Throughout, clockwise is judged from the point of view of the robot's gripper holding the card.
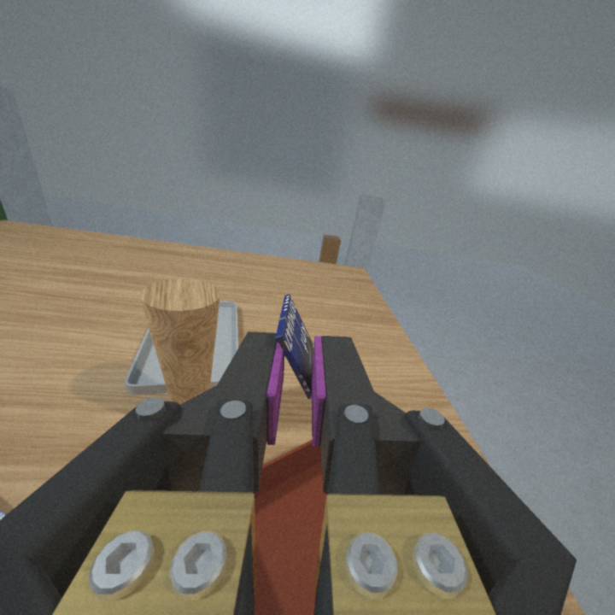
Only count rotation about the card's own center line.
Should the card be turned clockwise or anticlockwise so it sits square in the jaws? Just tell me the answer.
Clockwise
